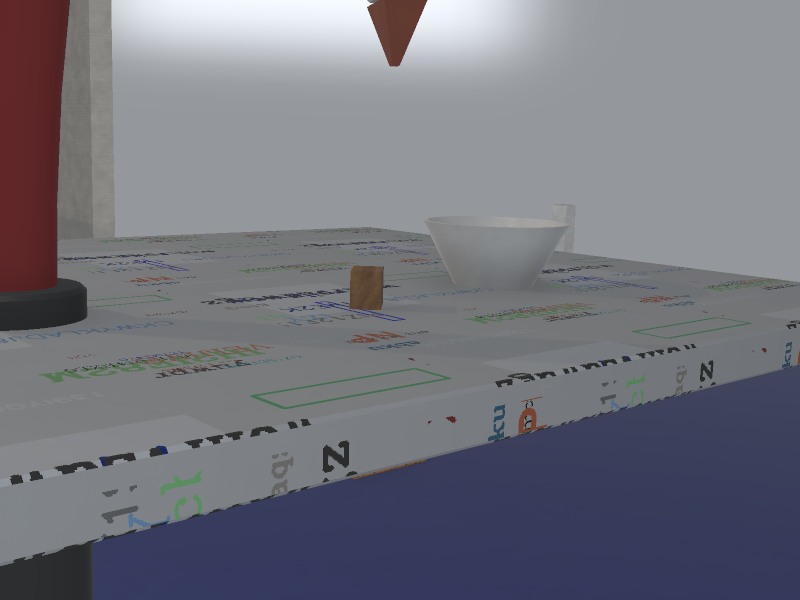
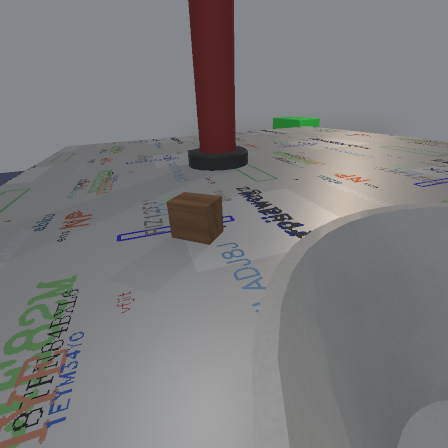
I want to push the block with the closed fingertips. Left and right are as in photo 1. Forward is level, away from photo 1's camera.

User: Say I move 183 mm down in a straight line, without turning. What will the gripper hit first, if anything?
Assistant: The table
